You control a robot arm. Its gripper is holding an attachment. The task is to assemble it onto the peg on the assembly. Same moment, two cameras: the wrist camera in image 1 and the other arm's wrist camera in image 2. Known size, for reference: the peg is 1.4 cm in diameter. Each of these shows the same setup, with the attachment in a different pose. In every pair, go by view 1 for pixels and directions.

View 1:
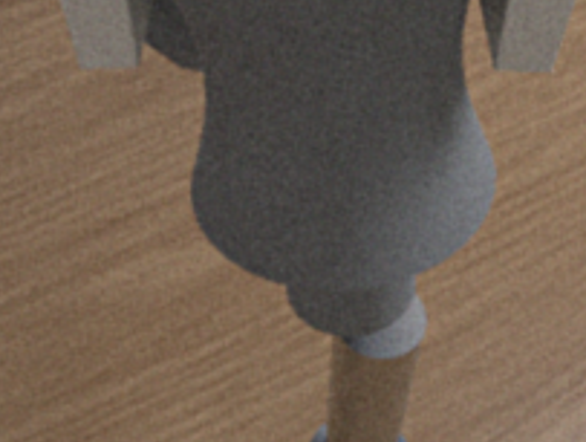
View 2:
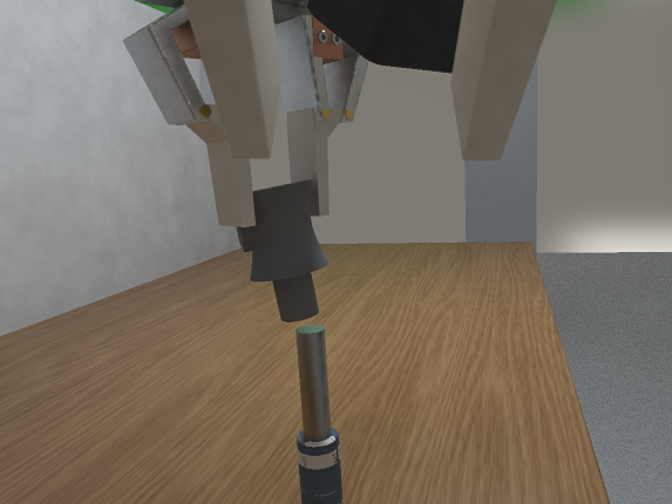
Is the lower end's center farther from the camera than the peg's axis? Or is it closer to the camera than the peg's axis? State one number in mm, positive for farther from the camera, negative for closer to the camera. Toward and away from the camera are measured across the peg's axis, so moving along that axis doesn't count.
0
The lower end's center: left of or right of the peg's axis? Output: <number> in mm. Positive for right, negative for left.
-5
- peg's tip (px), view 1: (380, 317)
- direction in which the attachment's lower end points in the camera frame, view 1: [0.09, 0.68, 0.73]

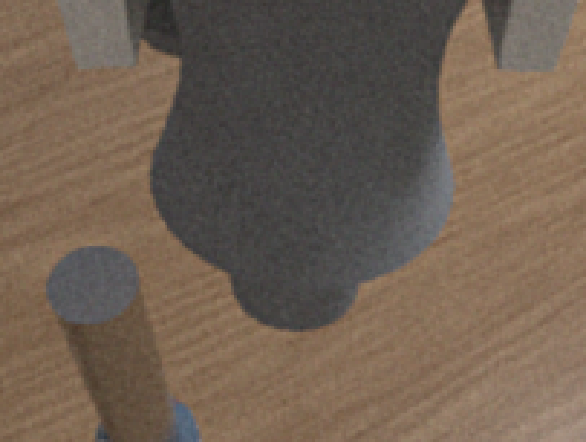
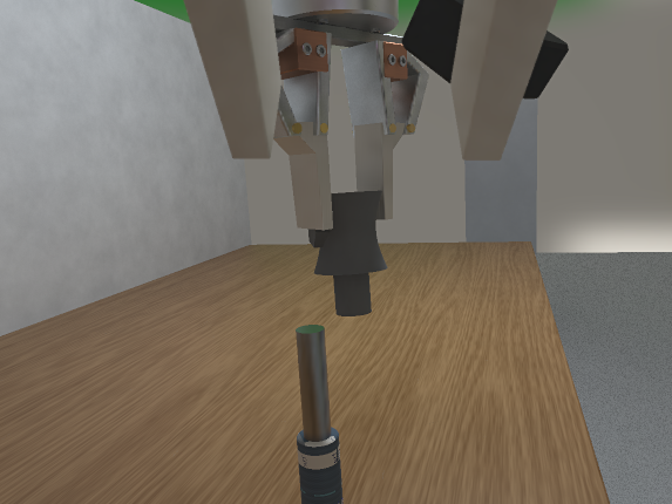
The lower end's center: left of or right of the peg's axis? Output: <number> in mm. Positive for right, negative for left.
29
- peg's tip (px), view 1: (92, 283)
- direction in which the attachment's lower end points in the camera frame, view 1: [-0.05, 0.66, 0.75]
